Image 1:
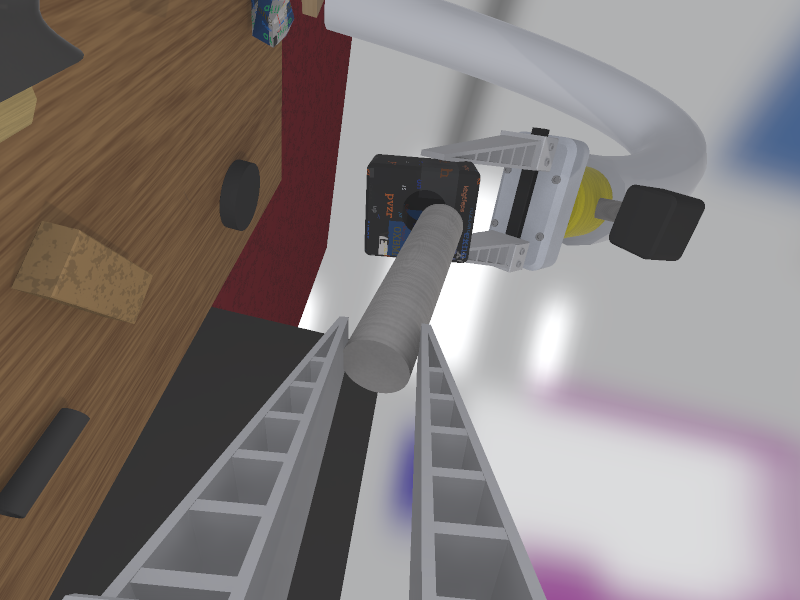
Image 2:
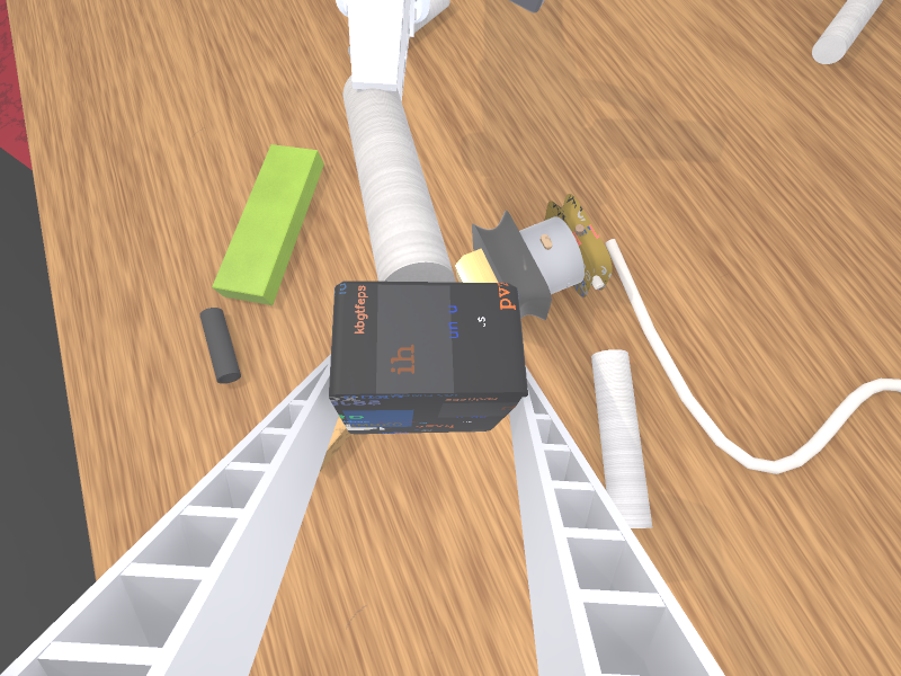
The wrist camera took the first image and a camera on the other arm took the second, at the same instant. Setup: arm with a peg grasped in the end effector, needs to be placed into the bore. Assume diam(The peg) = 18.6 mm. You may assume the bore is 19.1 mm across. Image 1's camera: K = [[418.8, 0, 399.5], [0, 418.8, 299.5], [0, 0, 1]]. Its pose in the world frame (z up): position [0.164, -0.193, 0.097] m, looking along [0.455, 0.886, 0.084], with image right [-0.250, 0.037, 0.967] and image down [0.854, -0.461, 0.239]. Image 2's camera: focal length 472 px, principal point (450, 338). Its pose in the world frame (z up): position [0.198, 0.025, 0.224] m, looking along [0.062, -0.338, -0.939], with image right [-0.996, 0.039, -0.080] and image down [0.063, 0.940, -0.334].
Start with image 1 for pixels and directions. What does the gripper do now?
Swing the peg's tail end 13.8° right and 7.8° towards the camera, pivoting on its tip. Shift the peg 0.64 cm left and 0.42 cm towards the camera. Then guide it straight in.
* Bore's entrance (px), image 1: (424, 213)
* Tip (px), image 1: (440, 225)
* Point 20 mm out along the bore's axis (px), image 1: (424, 227)
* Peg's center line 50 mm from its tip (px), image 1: (409, 292)
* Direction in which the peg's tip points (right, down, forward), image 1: [0.27, -0.57, 0.77]
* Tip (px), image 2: (418, 288)
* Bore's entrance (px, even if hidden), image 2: (429, 318)
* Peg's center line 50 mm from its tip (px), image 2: (386, 159)
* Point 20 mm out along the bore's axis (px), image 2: (428, 250)
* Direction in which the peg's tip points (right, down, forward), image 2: [0.23, 0.82, -0.52]
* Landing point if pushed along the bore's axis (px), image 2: (418, 306)
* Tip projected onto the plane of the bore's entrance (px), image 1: (440, 221)
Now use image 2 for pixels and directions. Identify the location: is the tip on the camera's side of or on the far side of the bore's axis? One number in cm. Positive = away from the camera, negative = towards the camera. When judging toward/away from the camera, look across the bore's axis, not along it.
-0.72
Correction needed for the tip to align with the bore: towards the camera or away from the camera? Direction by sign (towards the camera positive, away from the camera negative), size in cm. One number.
-0.72
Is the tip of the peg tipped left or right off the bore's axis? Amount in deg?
Right, 10.4°
